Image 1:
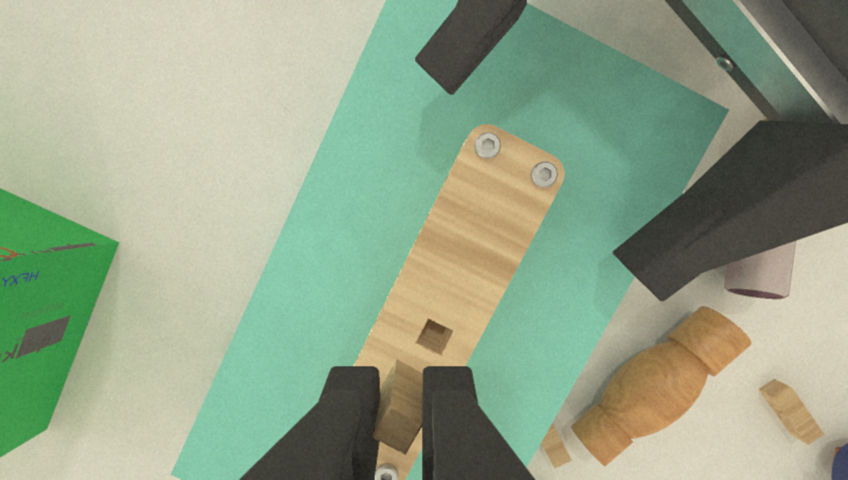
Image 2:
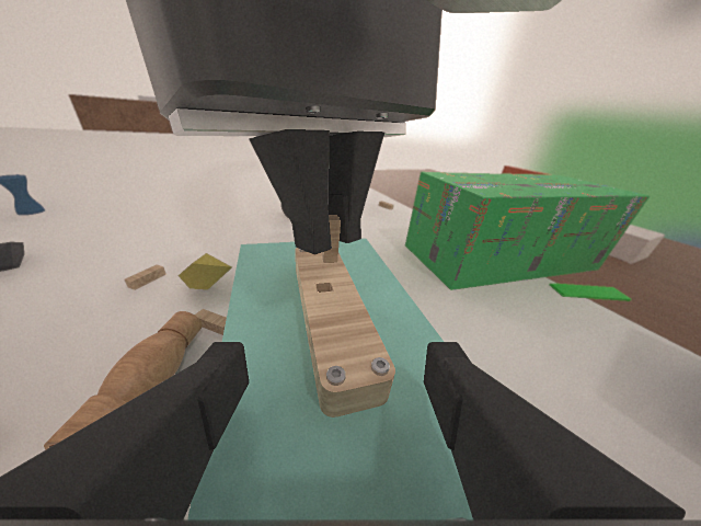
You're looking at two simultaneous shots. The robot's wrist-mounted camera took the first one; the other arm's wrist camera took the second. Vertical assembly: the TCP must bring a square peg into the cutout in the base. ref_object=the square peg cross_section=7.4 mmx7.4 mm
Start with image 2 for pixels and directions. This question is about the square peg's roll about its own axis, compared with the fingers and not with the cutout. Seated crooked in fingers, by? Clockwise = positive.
+29.6°
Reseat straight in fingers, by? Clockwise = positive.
-29.6°
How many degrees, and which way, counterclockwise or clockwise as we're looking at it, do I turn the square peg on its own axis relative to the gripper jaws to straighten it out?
29.6 degrees counterclockwise
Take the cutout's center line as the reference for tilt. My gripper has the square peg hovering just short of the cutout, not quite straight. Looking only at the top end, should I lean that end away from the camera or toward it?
Away from the camera.
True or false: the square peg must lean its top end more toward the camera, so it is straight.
False
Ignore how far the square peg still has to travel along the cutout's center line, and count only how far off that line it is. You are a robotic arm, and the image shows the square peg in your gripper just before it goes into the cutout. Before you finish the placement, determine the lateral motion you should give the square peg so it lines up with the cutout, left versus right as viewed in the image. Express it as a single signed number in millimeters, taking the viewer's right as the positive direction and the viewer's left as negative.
-2.2 mm
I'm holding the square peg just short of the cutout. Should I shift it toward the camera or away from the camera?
I should shift it toward the camera.
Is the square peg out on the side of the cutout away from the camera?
Yes
